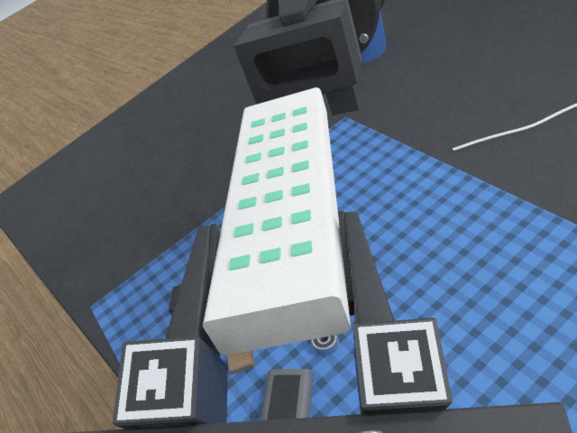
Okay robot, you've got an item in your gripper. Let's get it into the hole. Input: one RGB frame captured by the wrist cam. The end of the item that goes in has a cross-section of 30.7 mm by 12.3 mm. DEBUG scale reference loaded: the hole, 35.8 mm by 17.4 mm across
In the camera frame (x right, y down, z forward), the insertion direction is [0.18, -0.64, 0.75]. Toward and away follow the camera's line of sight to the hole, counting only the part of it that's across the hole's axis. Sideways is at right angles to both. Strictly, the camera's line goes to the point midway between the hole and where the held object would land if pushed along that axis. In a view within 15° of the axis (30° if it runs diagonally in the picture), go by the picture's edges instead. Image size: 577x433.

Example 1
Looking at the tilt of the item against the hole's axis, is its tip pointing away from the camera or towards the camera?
away
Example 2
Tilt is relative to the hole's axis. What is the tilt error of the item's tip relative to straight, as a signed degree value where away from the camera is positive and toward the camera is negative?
+6°
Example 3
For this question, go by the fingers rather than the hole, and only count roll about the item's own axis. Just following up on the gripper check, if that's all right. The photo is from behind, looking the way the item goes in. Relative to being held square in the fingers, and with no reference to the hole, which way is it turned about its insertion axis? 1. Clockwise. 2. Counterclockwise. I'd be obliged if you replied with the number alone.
2
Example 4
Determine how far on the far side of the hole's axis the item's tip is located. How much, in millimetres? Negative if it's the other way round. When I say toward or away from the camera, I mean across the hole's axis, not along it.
4.3
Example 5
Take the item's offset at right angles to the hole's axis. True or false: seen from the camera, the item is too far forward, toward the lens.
False
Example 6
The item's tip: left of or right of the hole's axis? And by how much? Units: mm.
3.5 mm right
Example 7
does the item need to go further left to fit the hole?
yes
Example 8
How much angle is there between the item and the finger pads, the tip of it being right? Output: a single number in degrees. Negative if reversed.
0
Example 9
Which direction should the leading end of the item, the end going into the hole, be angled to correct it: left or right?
right
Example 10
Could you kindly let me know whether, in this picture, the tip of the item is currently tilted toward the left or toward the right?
The tip is tilted toward the left.
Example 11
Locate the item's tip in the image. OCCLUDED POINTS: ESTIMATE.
x=285, y=112
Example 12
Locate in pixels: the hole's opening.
x=295, y=64
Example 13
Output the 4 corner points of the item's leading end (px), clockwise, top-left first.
x=242, y=108, x=319, y=86, x=327, y=115, x=253, y=135
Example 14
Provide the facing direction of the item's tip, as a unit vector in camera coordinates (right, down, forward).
[0.01, -0.61, 0.79]
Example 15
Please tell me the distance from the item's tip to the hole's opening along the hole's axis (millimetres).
32.0
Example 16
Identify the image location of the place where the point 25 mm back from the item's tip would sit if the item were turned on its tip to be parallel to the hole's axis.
x=271, y=146
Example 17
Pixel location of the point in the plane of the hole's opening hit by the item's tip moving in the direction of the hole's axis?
x=299, y=76
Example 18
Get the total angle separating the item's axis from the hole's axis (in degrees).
10
